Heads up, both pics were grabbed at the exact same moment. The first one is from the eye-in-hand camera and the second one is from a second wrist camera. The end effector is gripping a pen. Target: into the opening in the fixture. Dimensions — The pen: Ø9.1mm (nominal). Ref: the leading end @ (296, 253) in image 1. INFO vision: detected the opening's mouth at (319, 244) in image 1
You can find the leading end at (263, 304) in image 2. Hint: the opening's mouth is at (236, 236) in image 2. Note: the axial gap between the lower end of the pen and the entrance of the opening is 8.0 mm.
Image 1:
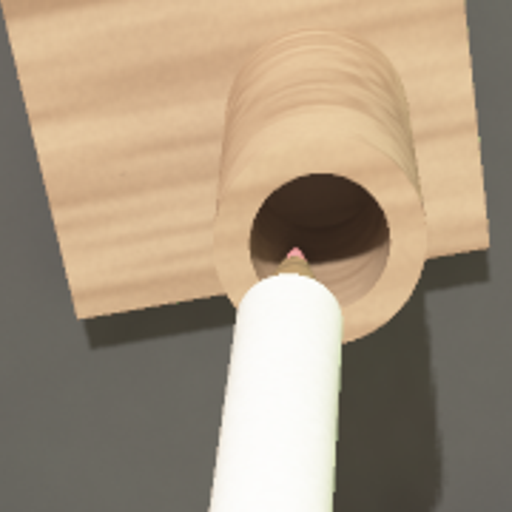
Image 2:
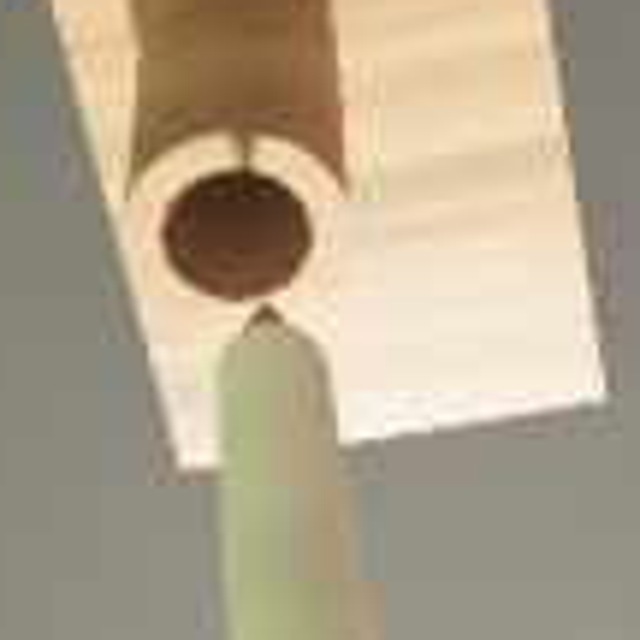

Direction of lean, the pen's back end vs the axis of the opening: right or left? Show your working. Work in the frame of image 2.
Leading end at (263, 304)
30 mm back along its center line: (283, 483)
If it were straight, that would be at (266, 521)
The difference has a component of 17.0 px right
At about 13.94 px/mm, that's 17.0 / 13.94 = 1.2 mm
Its back end leans asin(1.2 / 30) = 2° that way, so its leading end points left
Answer: Right
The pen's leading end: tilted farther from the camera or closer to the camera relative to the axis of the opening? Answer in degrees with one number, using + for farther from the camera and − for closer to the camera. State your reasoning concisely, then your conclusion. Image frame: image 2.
If it were straight, the pen would be seen about 32° from end-on
It's seen about 25° from end-on
Its back end leans 32 - 25 = 7° closer to the camera, so its leading end points farther from the camera
Answer: +7
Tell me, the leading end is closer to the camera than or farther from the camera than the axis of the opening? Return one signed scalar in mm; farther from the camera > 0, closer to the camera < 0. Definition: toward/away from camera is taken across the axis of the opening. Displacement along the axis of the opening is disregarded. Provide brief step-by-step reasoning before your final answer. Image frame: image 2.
Image 2: leading end at (263, 304), opening at (236, 236)
Image 1: leading end at (296, 253), opening at (319, 244)
Let g be the gap along the axis, d the offset away from image 2's camera, and s the offset to the right in image 2
s ≈ 2.3 mm
In image 2 it looks 5.7 mm out along the axis: 0.5 g + 0.87 d - 0.01 s = 5.7
In image 1 it looks 0.7 mm out along the axis: 0.34 g - 0.94 d - 0.07 s = 0.7
Solving: g = 8.0 mm, d = 2.0 mm
Answer: +2.0
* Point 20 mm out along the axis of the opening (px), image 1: (321, 328)
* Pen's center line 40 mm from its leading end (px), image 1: (271, 503)
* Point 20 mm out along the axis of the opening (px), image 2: (235, 362)
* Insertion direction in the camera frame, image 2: [0.04, -0.54, 0.84]
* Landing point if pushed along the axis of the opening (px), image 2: (263, 256)
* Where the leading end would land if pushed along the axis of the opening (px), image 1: (296, 222)
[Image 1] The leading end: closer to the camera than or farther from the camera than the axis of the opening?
Closer
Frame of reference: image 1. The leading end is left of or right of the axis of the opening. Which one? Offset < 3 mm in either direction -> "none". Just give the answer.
none
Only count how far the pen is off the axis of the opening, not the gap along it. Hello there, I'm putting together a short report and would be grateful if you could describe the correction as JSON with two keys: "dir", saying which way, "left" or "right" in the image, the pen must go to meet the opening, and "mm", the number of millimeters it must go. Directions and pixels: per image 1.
{"dir": "right", "mm": 2.2}
